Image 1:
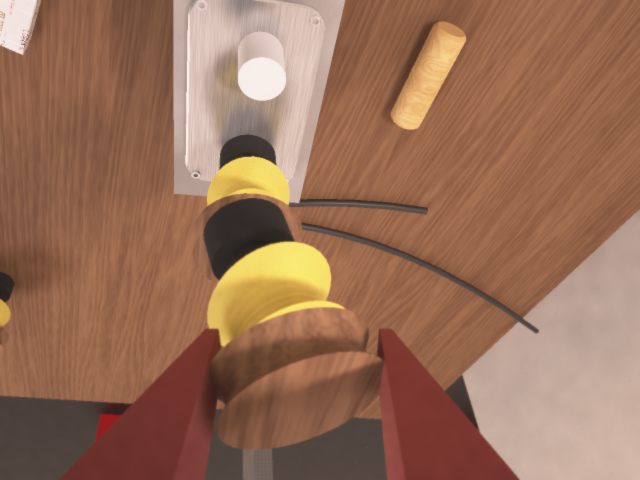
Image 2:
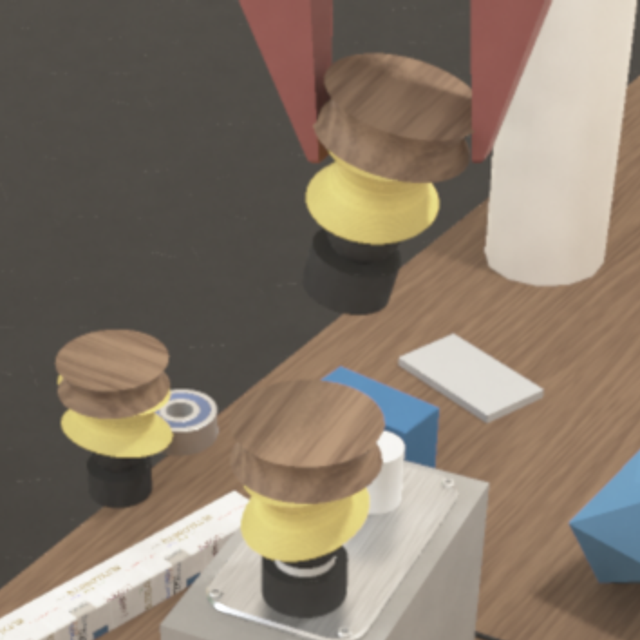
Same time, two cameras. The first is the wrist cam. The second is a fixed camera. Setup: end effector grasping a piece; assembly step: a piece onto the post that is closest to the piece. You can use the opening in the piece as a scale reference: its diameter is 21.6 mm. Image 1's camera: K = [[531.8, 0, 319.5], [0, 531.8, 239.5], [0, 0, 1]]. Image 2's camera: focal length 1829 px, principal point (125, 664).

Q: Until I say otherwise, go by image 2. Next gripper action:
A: Tilt the piece's rear end 13° left and 3° away from the camera, pivoting on its leading end. Move the piece 12.0 mm right and 13.7 mm away from the camera. Then slide it straight on.
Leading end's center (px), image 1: (244, 228)
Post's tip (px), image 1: (262, 79)
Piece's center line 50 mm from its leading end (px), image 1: (286, 347)
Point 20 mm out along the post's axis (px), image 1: (263, 107)
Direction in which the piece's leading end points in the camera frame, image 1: [-0.33, -0.70, 0.63]
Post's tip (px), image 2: (375, 446)
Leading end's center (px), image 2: (345, 288)
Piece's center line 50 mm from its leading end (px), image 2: (387, 151)
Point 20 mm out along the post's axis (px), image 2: (377, 398)
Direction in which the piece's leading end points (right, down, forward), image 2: [-0.17, 0.68, 0.71]
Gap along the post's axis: 70.3 mm
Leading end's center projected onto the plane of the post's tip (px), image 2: (339, 468)
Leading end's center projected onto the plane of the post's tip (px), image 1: (244, 113)

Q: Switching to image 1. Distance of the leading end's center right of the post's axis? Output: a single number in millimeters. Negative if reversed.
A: -8.0

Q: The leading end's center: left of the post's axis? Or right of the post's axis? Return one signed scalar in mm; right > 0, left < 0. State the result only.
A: -8.0
